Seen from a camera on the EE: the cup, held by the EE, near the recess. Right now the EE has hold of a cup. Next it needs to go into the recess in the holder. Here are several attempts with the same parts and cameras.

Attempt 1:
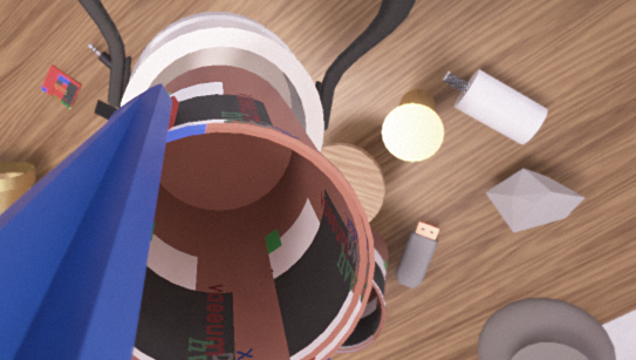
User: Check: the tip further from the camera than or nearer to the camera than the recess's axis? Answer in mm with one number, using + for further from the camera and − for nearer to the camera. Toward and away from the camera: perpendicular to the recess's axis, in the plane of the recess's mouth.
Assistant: 0.3
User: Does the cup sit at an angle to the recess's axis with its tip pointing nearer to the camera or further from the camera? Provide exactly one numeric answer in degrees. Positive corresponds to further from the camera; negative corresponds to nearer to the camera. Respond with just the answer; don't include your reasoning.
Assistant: -1
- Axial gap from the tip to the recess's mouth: 10.0 mm

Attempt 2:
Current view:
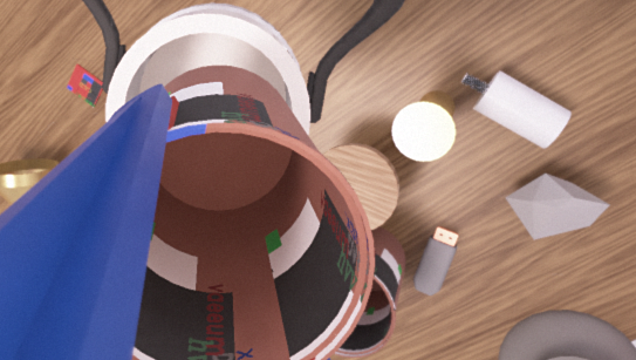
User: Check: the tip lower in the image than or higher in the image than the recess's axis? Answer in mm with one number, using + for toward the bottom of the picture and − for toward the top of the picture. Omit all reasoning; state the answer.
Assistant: 5.1
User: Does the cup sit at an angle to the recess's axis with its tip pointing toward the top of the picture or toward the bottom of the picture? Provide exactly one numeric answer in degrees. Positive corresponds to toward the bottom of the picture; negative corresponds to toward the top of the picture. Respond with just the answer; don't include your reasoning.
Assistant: -2
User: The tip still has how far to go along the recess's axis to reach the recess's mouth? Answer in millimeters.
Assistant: Can't tell exactly when looking along the axis: about 0 to 19 mm. A look from the side would help.

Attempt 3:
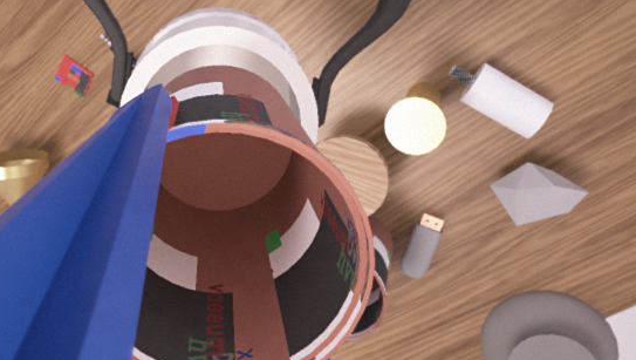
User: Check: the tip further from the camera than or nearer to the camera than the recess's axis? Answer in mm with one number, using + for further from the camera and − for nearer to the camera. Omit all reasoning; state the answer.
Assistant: 0.0
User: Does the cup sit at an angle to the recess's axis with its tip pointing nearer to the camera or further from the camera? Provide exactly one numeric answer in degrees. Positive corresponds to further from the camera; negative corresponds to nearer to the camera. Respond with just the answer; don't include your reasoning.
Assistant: 0
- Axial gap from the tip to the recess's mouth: 17.4 mm

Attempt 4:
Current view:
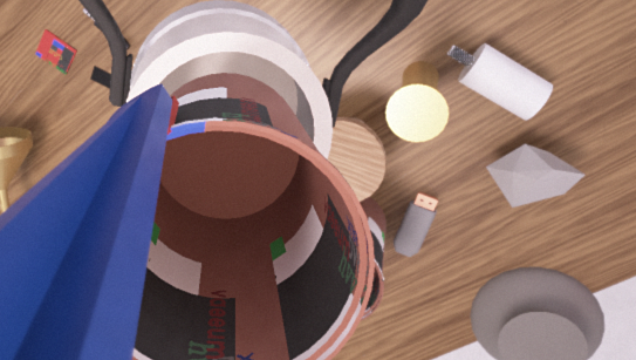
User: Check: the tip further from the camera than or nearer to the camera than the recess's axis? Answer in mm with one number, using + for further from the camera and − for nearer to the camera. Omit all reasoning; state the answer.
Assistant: 2.3
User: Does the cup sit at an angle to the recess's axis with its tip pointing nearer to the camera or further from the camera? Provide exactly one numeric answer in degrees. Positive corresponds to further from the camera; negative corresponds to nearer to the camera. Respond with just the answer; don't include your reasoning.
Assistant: 7
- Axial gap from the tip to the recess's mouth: 4.6 mm

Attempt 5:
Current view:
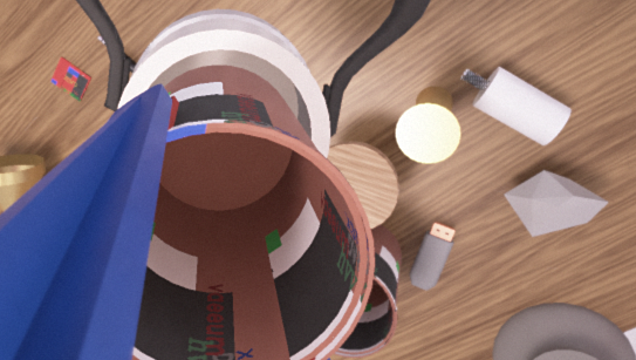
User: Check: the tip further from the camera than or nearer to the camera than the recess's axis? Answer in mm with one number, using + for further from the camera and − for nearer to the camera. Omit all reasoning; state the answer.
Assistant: 0.8
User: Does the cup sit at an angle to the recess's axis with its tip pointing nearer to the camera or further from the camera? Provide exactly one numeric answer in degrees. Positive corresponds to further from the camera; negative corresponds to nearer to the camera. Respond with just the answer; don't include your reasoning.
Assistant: 0
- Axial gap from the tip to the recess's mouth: 0.4 mm

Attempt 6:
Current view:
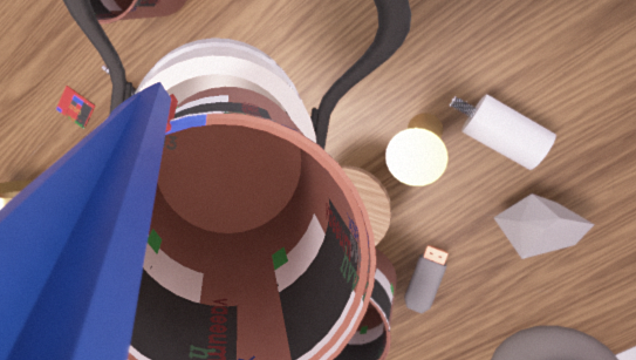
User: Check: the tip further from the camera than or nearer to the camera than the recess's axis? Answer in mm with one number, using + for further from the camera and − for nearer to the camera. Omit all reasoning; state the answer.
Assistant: -1.6
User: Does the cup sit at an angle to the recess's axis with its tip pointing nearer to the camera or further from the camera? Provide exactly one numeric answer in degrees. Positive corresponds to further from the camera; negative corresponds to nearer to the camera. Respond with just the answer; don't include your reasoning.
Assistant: 3
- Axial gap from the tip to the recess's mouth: 13.1 mm

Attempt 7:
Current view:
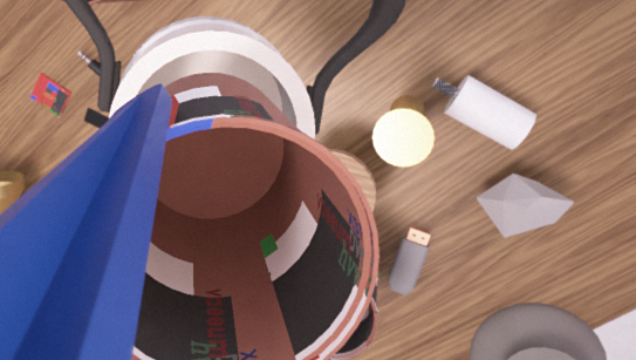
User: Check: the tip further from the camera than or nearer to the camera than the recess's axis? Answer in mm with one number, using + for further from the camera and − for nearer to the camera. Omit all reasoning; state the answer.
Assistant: 2.0
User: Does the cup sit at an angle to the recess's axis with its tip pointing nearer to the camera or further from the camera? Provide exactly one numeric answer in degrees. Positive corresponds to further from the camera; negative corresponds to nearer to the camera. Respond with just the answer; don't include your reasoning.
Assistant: 0
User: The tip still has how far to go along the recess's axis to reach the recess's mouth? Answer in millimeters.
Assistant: Can't tell exactly when looking along the axis: about 0 to 14 mm. A look from the side would help.

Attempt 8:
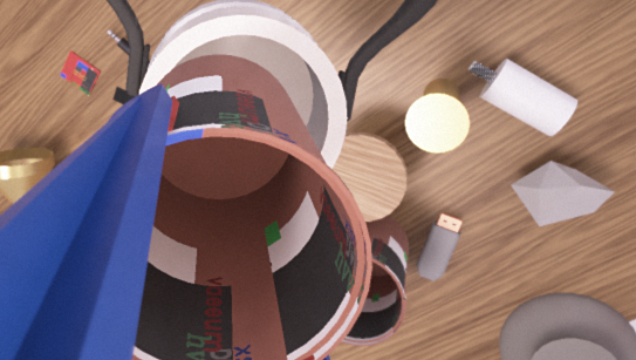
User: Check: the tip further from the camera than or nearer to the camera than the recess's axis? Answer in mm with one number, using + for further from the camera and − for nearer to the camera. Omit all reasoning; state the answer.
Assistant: 0.5
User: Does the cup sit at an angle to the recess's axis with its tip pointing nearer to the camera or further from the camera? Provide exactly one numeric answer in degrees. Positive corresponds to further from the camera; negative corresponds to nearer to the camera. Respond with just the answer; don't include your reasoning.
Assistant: -3
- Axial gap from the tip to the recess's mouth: 6.2 mm
